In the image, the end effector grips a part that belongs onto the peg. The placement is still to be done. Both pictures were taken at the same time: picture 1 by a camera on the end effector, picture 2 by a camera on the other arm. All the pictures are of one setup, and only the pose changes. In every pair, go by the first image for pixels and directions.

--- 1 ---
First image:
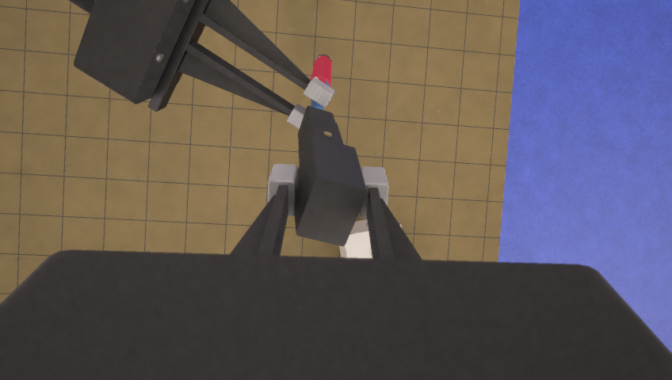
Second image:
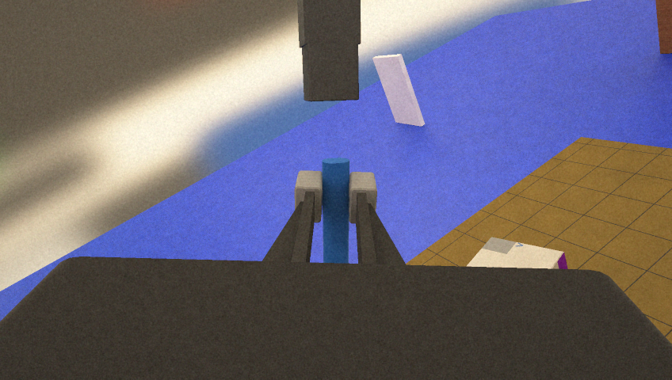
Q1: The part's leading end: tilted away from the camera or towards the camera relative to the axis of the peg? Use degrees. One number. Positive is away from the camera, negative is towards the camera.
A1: -1

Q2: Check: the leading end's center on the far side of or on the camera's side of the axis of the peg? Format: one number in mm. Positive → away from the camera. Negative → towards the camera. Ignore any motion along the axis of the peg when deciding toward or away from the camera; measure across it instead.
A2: -1.6

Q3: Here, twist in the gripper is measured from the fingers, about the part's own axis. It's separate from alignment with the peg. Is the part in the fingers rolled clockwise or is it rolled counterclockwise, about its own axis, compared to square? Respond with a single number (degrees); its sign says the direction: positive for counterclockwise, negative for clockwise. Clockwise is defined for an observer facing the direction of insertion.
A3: -18

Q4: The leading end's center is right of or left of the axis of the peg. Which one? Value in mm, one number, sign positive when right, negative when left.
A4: +0.4

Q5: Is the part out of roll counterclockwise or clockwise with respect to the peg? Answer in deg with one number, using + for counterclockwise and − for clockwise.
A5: -1
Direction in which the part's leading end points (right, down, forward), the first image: [-0.10, -0.46, 0.88]
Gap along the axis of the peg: 21.2 mm

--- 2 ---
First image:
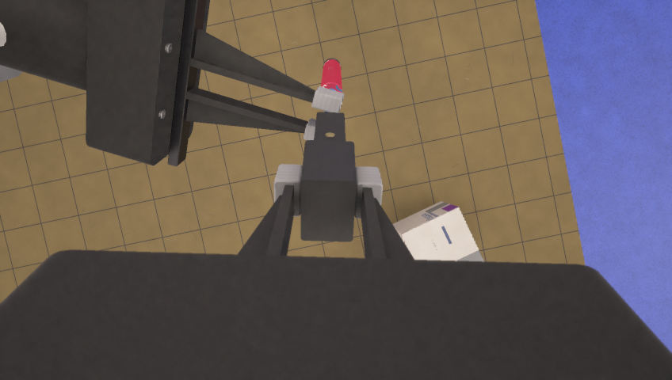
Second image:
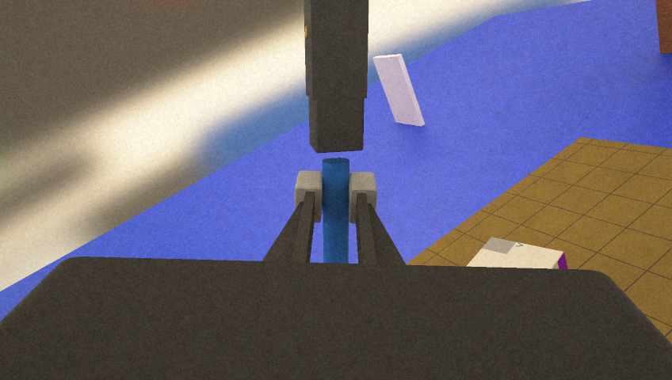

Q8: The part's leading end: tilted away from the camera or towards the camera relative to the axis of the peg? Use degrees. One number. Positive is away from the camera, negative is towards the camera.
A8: 0

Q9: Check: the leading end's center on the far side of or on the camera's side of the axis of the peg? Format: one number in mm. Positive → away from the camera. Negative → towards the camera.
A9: 0.0

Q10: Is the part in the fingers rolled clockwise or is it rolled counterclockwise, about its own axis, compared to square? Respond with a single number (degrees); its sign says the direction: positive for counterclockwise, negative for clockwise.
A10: 0

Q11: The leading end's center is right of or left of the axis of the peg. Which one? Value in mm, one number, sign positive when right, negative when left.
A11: 0.0

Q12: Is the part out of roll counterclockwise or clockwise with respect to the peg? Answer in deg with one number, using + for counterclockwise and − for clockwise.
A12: 0
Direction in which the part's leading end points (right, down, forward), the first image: [0.00, -0.43, 0.90]
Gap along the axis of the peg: 4.8 mm

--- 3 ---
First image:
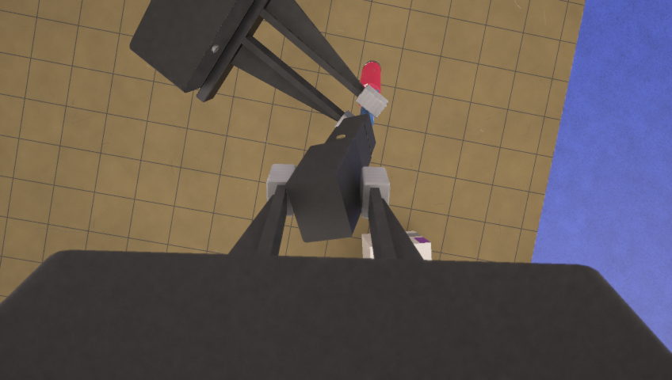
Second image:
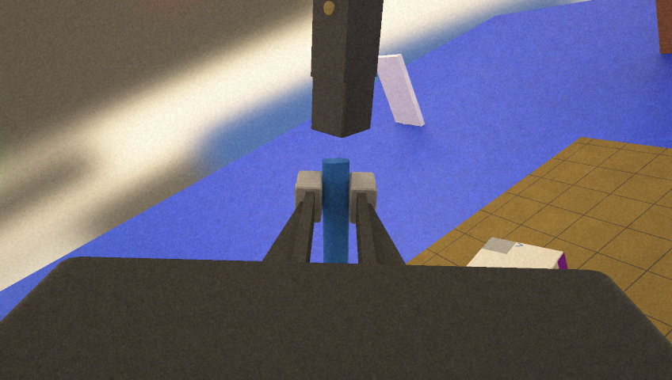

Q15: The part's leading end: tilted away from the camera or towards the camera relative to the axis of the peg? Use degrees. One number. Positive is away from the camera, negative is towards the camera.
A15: 0

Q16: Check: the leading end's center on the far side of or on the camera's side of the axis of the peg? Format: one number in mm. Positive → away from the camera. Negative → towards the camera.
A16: +0.4

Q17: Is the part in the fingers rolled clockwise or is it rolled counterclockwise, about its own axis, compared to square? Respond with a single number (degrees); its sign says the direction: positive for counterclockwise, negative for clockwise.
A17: +17

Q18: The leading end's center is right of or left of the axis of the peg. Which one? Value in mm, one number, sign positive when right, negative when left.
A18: -2.8

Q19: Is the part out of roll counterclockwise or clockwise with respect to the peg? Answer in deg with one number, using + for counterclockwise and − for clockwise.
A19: +39
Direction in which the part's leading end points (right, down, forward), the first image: [0.20, -0.40, 0.89]
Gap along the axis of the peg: 11.7 mm

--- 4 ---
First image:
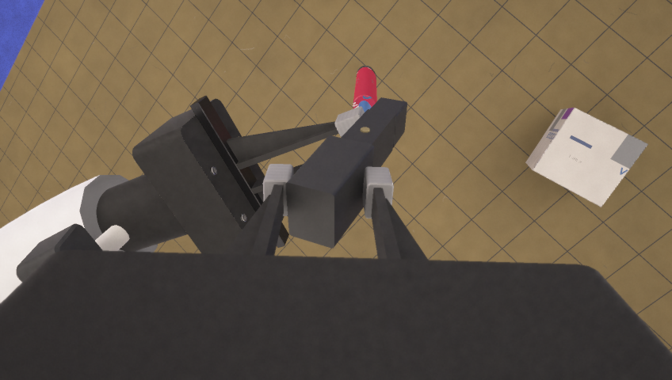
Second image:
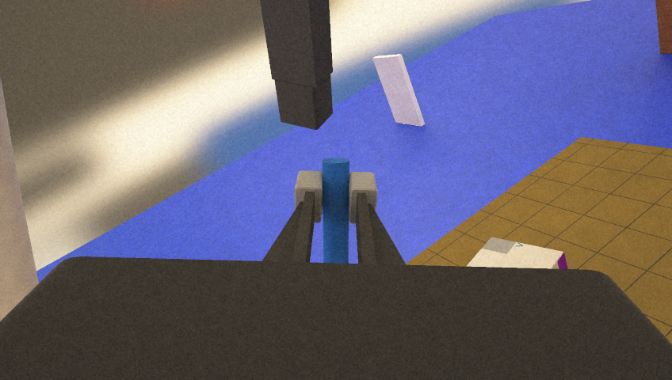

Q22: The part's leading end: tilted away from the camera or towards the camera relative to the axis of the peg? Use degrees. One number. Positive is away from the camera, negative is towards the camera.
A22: -5

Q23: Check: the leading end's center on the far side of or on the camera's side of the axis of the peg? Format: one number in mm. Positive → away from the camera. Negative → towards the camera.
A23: -17.4

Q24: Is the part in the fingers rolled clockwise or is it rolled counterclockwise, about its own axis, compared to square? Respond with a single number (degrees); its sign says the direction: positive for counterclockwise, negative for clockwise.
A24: +2

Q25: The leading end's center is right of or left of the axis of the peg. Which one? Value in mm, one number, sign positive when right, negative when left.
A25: +15.0

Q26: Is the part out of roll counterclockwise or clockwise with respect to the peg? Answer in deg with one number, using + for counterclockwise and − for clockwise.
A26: -40
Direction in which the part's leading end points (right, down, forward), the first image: [0.41, -0.51, 0.76]
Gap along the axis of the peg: 11.8 mm

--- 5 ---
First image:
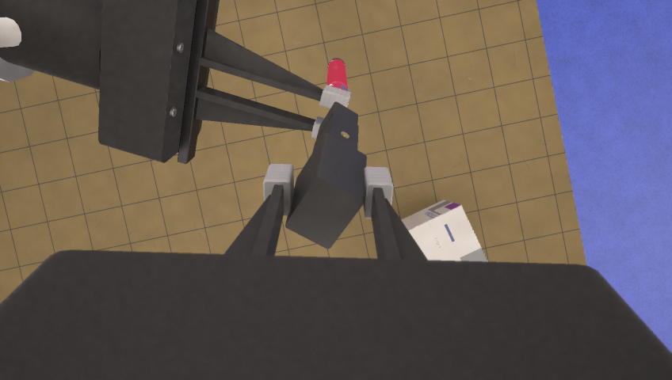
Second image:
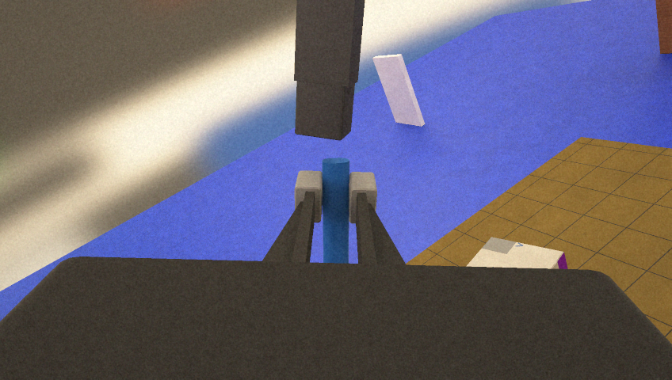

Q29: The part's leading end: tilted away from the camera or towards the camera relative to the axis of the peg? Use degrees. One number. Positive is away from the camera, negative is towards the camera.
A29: -3

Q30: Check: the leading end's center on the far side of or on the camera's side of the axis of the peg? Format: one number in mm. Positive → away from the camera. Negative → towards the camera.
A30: -4.2

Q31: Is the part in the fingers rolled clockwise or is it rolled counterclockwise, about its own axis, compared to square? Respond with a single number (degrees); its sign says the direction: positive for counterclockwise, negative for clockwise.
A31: -29

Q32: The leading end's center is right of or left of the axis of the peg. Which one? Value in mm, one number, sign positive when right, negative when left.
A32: +0.6

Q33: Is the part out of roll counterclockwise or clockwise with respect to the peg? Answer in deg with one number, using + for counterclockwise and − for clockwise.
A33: -29
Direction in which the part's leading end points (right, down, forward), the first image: [0.07, -0.48, 0.88]
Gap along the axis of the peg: 10.1 mm

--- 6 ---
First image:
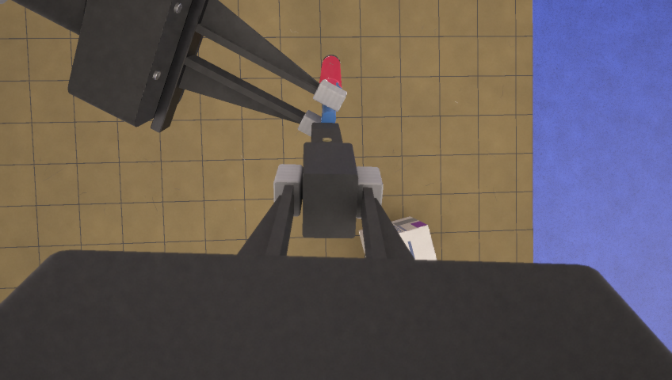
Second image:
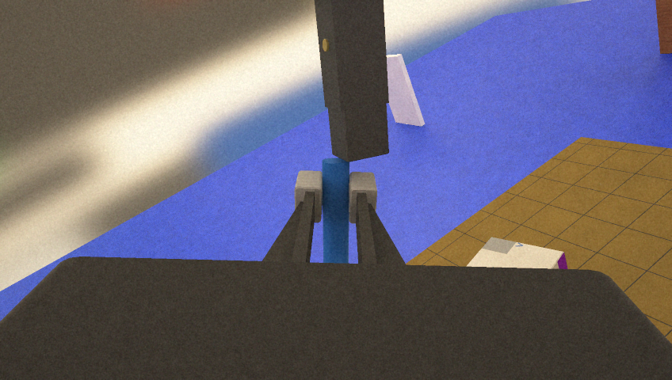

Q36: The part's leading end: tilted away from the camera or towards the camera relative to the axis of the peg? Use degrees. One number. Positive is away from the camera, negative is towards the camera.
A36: +5

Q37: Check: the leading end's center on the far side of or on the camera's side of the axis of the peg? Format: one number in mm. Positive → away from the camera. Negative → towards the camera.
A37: +9.0

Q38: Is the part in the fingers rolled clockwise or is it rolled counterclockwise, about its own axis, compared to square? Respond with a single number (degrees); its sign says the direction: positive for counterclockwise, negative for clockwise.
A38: 0

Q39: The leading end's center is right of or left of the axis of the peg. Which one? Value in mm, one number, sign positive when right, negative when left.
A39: -1.4

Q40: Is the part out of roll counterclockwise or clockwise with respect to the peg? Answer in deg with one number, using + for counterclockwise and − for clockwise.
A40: +11
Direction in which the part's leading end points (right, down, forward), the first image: [-0.04, -0.35, 0.93]
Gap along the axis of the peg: 1.7 mm
